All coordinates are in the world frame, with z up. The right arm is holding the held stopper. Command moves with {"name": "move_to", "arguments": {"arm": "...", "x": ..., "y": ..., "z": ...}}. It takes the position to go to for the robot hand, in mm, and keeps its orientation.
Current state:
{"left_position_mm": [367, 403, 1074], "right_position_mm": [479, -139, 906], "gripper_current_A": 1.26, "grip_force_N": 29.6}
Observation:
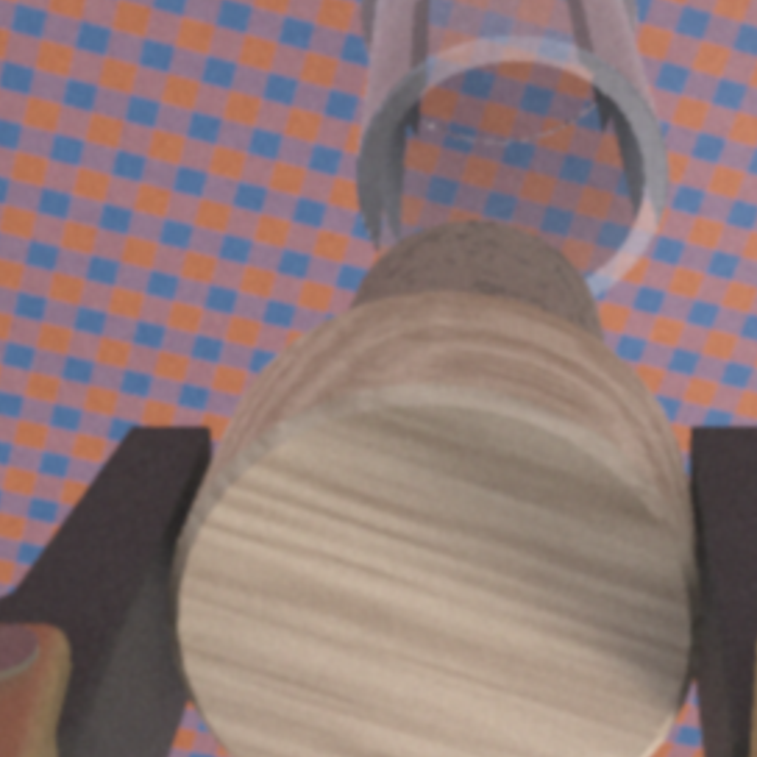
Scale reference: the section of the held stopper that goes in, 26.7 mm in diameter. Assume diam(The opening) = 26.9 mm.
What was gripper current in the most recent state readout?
1.26 A

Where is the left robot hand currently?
[367, 403, 1074]

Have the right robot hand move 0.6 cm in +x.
{"name": "move_to", "arguments": {"arm": "right", "x": 485, "y": -139, "z": 906}}

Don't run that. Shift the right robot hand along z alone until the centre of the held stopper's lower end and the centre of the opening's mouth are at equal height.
{"name": "move_to", "arguments": {"arm": "right", "x": 479, "y": -139, "z": 893}}
